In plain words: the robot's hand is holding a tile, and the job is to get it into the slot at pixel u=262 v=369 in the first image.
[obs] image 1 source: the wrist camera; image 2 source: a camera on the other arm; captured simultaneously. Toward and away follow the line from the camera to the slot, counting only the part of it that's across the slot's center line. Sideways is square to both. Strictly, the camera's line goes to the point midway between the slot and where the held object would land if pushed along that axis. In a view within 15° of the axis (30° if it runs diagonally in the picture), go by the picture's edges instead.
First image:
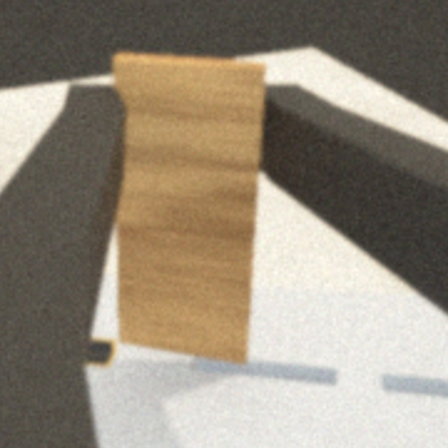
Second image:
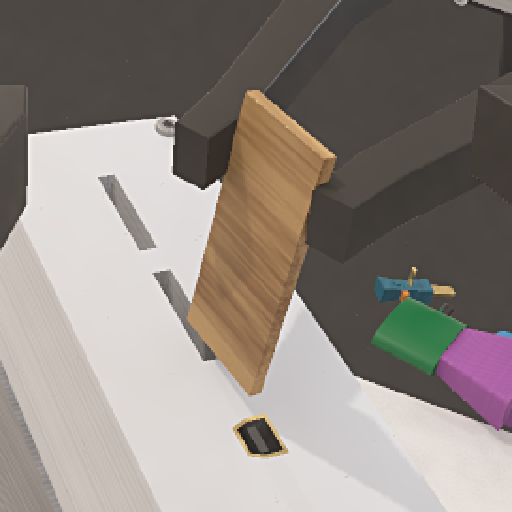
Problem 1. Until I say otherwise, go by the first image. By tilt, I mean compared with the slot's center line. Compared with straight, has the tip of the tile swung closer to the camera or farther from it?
farther

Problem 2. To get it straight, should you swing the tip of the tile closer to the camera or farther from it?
closer

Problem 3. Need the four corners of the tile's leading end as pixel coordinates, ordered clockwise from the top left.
(121, 334), (248, 355), (246, 366), (118, 343)

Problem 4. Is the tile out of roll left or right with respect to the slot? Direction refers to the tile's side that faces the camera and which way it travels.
right

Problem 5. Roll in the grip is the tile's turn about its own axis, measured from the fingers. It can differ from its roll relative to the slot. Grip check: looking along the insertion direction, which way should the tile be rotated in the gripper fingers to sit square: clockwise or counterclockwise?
Counterclockwise

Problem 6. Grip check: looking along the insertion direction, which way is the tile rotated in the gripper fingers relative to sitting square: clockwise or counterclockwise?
Clockwise

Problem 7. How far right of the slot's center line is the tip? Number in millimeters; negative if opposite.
-15.3

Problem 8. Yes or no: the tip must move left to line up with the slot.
no

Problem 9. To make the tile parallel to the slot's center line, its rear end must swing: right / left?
left

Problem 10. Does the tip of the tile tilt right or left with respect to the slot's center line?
left

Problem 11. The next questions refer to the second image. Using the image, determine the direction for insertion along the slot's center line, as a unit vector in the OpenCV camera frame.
[-0.16, 0.76, 0.63]

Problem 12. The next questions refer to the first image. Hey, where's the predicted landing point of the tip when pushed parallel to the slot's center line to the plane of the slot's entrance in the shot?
(184, 362)

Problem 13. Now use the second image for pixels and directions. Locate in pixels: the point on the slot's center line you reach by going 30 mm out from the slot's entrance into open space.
(219, 227)

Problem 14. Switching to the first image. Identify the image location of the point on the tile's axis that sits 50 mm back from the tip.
(186, 132)

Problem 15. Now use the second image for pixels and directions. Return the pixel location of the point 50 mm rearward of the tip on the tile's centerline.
(273, 179)

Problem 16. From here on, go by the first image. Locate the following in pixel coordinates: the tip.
(182, 349)

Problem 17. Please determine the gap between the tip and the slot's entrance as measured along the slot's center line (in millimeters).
3.3 mm

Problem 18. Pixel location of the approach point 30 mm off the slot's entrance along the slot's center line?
(248, 239)

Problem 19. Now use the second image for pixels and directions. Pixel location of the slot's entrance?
(186, 313)

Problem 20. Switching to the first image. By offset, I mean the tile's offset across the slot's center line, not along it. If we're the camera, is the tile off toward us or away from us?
away from us

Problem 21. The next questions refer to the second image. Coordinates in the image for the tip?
(222, 355)

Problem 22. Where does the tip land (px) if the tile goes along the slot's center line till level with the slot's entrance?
(218, 364)
